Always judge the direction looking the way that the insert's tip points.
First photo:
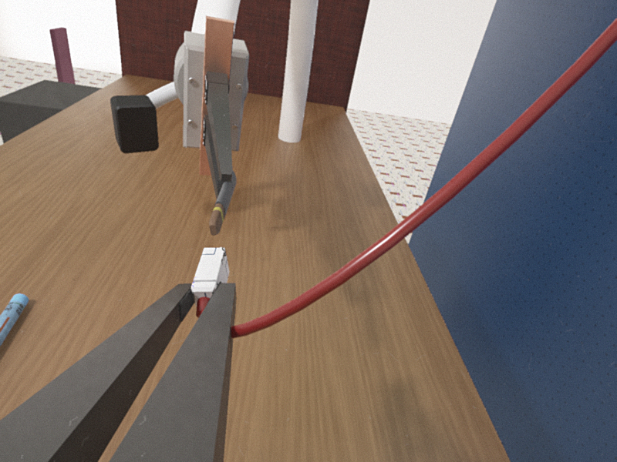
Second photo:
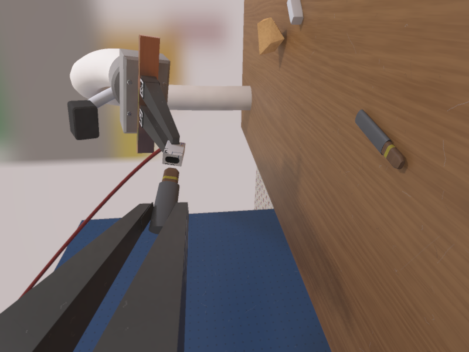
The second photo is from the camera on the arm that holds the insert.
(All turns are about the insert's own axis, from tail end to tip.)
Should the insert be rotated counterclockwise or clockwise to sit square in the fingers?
Counterclockwise

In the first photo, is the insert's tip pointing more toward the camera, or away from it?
Toward

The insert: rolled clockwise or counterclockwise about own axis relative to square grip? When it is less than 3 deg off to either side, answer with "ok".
Clockwise
